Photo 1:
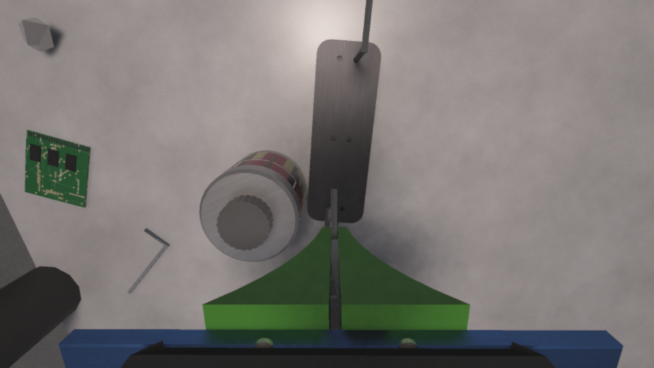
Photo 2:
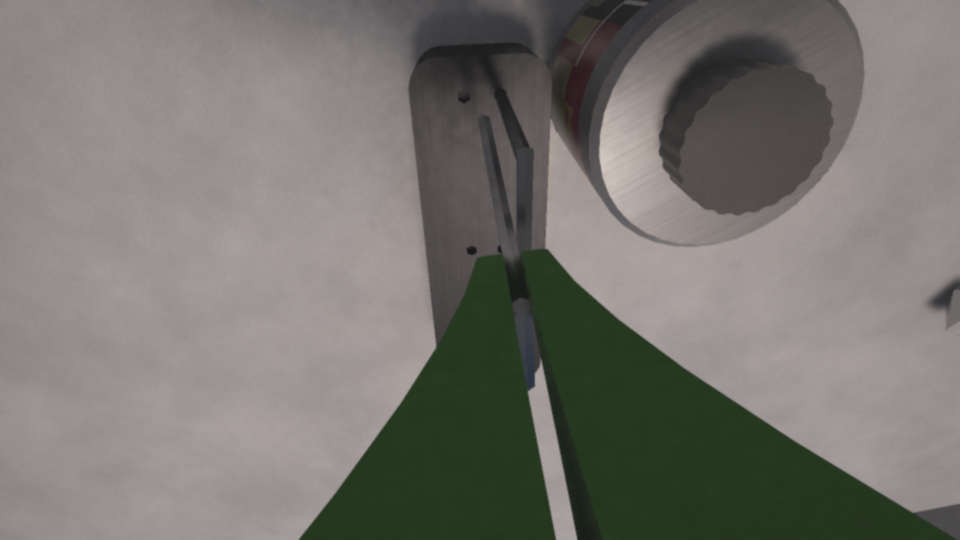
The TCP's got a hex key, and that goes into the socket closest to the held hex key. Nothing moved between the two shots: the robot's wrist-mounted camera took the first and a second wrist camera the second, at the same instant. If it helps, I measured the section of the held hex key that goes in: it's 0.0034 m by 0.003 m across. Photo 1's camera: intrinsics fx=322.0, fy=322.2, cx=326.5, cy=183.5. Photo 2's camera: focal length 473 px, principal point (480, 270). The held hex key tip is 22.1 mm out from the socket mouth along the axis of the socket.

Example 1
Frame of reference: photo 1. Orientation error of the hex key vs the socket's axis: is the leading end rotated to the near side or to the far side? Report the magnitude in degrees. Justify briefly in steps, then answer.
If it were straight, the hex key would be seen about 22° from end-on
It's seen about 8° from end-on
Its rear end leans 22 - 8 = 14° to the near side, so its leading end points to the far side
Answer: far side, 14 deg
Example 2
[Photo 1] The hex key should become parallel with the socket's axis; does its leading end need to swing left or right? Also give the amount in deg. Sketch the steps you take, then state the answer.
Leading end at (336, 217)
50 mm back along its center line: (334, 230)
If it were straight, that would be at (337, 254)
The difference has a component of 1.0 px left
At about 1.93 px/mm, that's 1.0 / 1.93 = 0.5 mm
Its rear end leans asin(0.5 / 50) = 1° that way, so its leading end points right
Answer: left, 1 deg
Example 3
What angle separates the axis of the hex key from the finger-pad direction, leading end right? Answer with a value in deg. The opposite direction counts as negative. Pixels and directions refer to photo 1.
+1
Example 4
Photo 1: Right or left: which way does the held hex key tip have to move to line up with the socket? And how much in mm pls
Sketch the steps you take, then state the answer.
Leading end at (336, 217), socket at (342, 208)
Gap along the axis ≈ 22.1 mm
Pushed straight in, it lands at (335, 206)
Its miss has a component of 6.1 px left
Scale that way ≈ 1.36 px/mm
Offset = 6.1 / 1.36 = 4.5 mm
Answer: right, 4.5 mm
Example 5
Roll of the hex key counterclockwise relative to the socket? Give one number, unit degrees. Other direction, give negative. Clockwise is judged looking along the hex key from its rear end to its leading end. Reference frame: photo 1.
+5
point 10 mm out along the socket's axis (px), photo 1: (342, 213)
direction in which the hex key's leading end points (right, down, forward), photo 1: [0.04, -0.03, 1.00]
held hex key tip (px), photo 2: (484, 120)
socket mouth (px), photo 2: (463, 96)
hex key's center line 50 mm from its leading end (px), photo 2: (510, 255)
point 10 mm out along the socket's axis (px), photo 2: (464, 103)
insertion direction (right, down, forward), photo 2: [-0.04, -0.52, 0.85]
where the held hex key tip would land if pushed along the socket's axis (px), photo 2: (480, 101)
